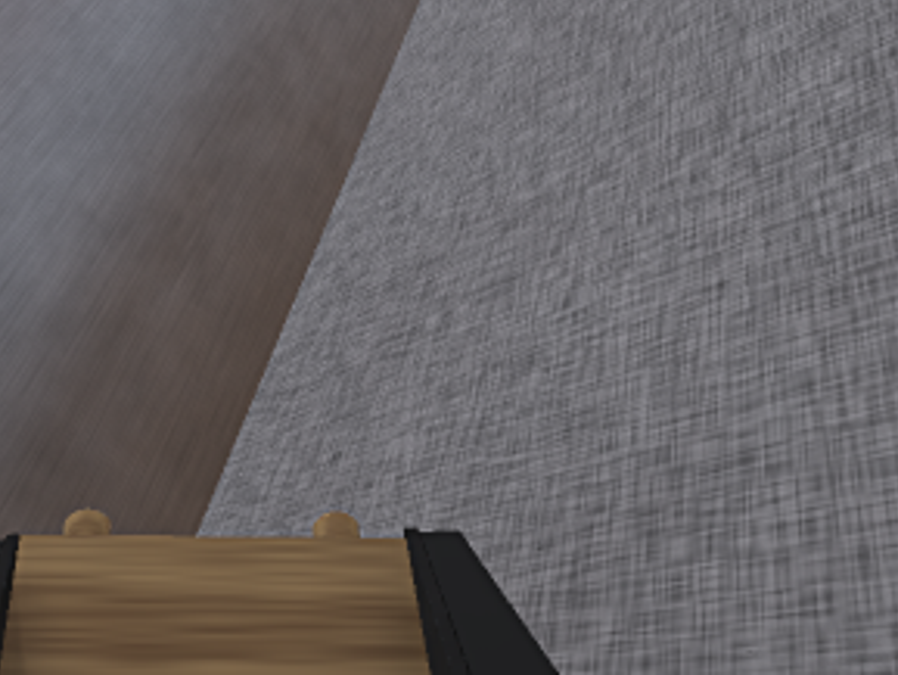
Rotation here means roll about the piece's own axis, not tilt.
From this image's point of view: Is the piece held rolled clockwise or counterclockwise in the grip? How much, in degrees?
clockwise, 3°

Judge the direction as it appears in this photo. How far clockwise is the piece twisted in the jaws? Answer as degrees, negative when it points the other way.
3

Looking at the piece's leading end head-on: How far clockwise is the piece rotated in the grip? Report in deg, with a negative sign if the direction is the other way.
-3

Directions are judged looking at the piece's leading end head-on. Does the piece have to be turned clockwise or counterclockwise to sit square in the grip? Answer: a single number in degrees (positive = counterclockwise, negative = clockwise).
-3
